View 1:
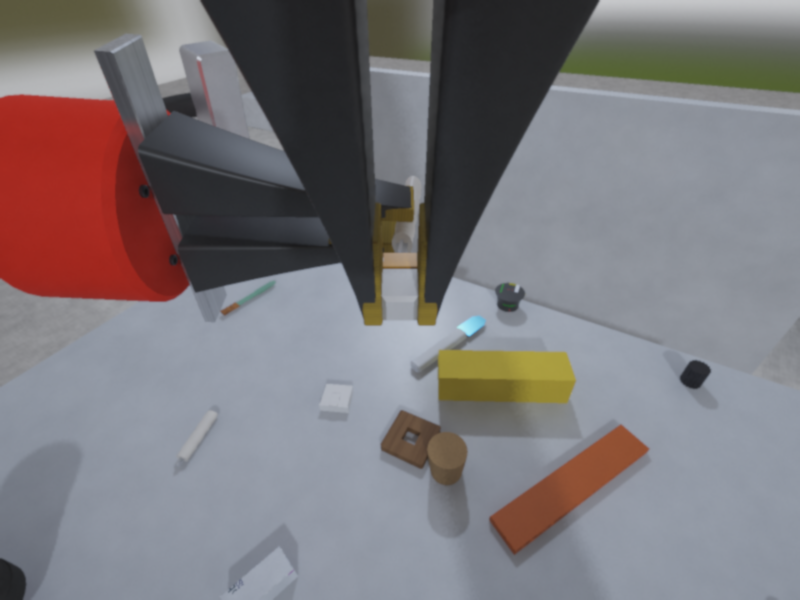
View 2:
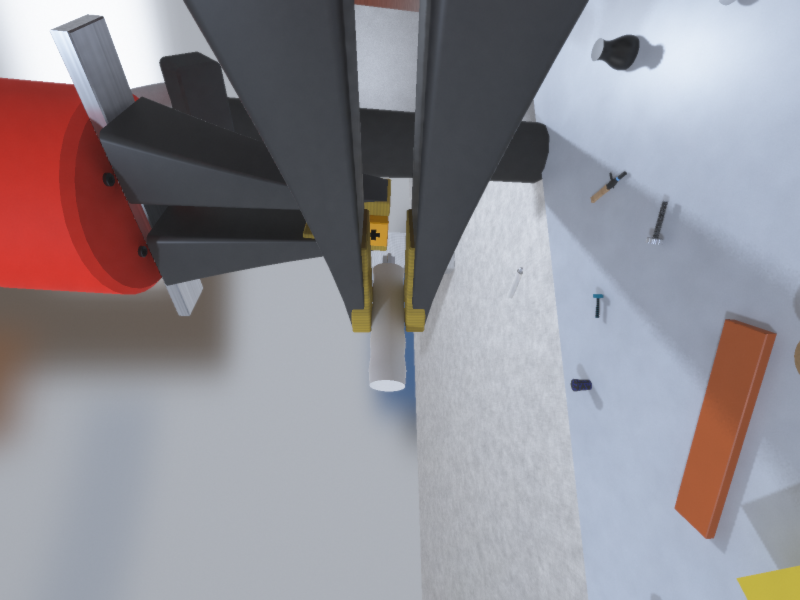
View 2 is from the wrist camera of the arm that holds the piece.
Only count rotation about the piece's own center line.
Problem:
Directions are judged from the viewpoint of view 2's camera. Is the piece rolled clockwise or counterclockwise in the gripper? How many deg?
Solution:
Clockwise, 8°

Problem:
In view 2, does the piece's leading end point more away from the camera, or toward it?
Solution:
Away

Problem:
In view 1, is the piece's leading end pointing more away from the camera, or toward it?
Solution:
Toward
